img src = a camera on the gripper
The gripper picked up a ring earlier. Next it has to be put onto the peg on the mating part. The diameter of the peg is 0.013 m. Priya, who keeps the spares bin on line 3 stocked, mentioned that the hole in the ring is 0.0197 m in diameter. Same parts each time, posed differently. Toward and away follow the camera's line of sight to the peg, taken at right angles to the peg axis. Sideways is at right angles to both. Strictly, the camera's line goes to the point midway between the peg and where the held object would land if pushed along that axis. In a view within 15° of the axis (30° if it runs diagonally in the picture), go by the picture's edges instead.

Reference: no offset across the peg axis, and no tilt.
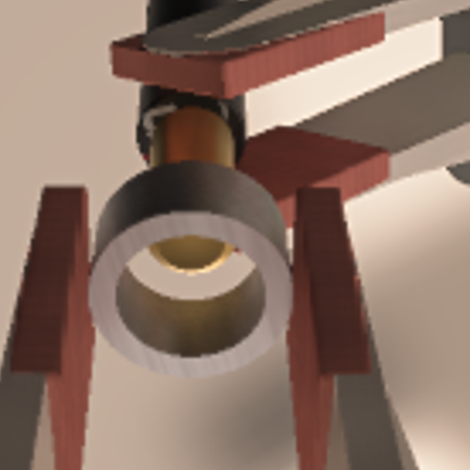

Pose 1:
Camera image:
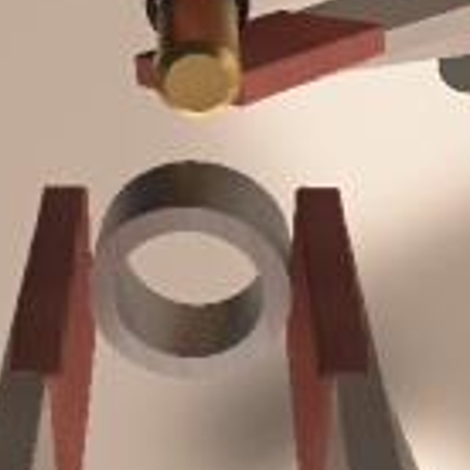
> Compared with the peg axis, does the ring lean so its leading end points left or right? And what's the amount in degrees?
3.6° right

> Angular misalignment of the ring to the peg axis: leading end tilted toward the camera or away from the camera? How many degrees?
2.9° away

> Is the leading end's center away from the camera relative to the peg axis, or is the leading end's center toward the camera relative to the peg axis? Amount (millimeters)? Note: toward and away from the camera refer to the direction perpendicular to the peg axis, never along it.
14.3 mm away

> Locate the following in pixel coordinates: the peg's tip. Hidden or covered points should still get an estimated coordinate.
(197, 83)

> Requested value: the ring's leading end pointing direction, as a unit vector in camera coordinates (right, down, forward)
[0.03, -0.53, 0.85]

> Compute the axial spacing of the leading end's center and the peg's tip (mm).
21.9

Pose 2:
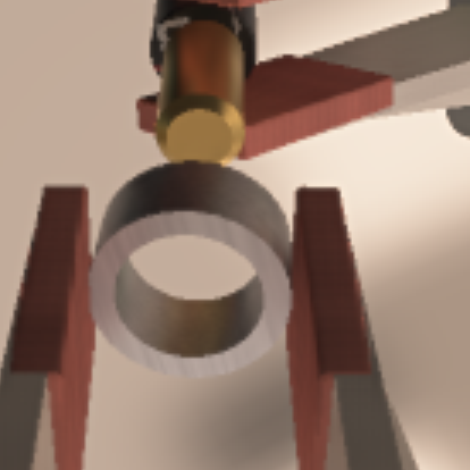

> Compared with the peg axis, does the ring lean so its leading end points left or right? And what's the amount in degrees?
2.6° right

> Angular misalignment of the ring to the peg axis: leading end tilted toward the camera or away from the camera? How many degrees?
0.0°

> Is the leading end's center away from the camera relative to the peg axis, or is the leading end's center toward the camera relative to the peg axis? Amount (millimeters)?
9.6 mm away

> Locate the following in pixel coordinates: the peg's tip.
(199, 139)

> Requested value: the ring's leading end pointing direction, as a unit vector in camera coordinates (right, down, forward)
[0.04, -0.56, 0.82]

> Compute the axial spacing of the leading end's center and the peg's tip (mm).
12.7

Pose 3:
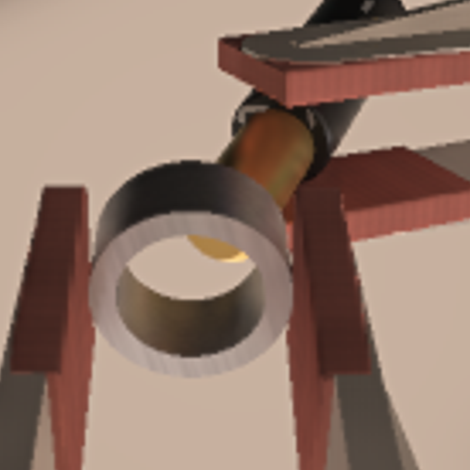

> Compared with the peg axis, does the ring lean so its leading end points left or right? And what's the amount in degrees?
18.6° left

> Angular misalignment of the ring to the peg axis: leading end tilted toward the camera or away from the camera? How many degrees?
11.2° away

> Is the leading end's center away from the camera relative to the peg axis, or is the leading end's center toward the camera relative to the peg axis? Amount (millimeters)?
4.8 mm toward

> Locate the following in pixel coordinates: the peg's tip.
(216, 232)

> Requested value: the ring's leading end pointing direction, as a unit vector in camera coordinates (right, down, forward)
[-0.03, -0.57, 0.82]

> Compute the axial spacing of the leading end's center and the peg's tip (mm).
11.1

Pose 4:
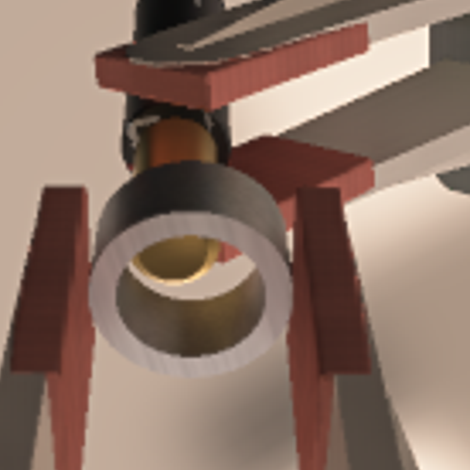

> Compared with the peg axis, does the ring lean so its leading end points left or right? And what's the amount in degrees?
0.1° right

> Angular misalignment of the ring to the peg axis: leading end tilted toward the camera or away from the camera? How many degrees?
0.0°

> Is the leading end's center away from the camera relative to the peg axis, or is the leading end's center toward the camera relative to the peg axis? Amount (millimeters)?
2.0 mm toward

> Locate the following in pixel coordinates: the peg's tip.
(173, 253)

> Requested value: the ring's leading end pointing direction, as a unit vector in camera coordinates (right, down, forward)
[-0.03, -0.57, 0.82]

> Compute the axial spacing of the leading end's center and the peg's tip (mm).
0.2
